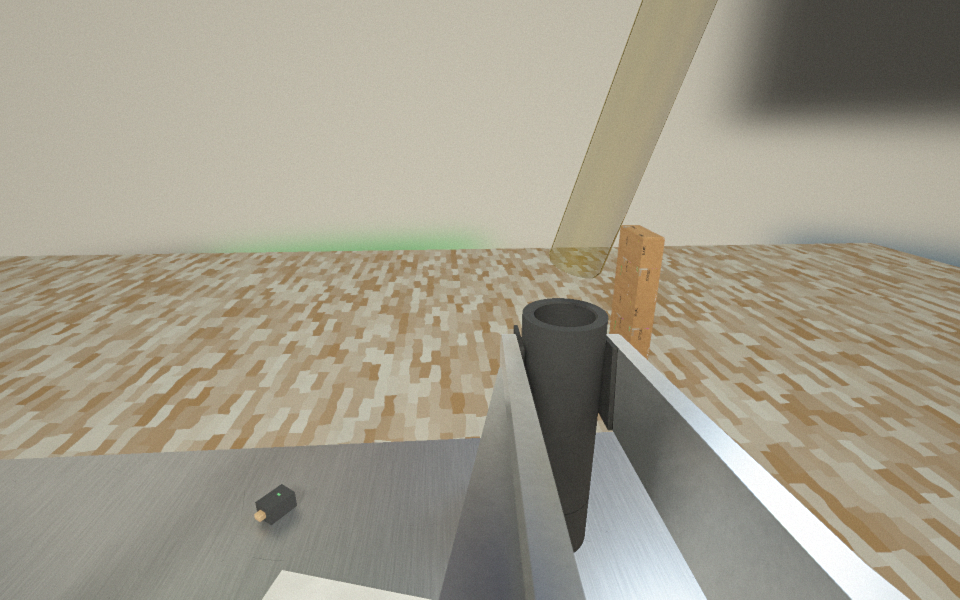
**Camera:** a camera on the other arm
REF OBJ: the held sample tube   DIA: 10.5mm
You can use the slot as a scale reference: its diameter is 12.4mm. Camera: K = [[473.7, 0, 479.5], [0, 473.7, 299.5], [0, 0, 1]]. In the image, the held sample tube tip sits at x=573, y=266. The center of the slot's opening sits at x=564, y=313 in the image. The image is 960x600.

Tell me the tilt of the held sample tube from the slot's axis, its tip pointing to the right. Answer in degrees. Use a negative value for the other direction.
-16
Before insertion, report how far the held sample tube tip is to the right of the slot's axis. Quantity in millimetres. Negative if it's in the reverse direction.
1.0
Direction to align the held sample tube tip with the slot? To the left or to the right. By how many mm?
left, 1.0 mm
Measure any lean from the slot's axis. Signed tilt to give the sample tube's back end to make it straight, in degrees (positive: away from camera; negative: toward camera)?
+2°
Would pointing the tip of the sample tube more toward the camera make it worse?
No
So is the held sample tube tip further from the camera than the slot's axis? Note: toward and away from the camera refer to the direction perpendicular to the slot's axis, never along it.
no
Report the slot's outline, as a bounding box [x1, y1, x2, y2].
[534, 302, 596, 326]
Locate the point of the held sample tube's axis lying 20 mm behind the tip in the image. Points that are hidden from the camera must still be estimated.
x=614, y=163
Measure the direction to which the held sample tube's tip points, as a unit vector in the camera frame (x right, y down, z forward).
[-0.27, 0.86, 0.43]
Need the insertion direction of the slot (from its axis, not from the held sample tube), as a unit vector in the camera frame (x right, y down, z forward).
[0.00, 0.93, 0.37]
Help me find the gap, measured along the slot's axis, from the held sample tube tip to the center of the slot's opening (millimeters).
10.2 mm
